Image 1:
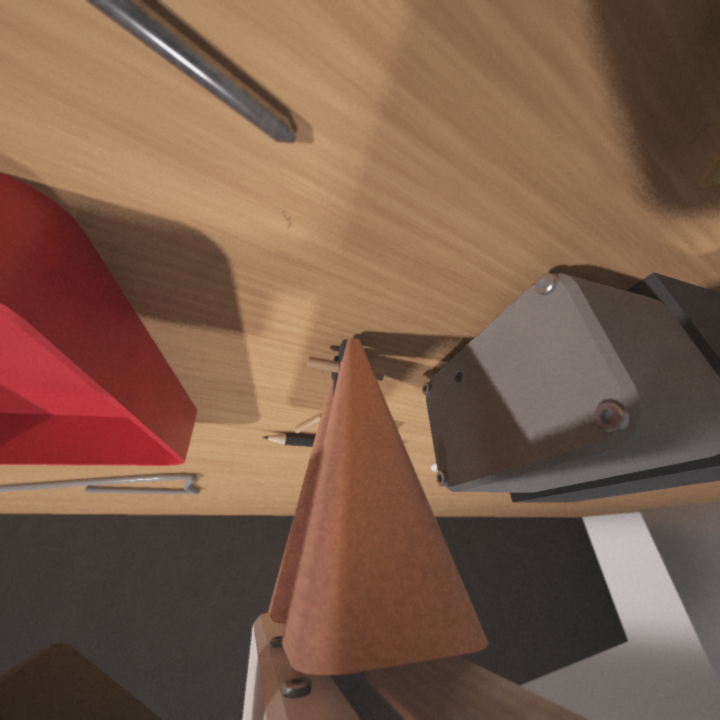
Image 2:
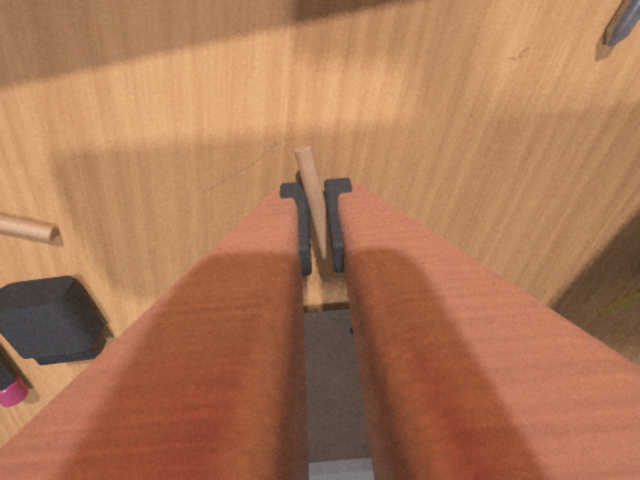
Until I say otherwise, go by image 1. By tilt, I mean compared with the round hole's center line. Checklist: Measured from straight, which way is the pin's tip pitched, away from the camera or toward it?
The tip is pitched 12° toward the camera.

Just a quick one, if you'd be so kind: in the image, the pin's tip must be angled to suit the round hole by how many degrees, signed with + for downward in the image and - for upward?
-3°

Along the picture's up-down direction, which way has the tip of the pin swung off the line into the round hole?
Downward

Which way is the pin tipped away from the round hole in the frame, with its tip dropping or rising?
dropping

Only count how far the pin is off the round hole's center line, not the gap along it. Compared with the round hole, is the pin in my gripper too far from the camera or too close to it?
It's too far from the camera.

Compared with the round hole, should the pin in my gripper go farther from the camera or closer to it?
It should go closer to the camera.

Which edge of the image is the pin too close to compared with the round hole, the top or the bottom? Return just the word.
bottom
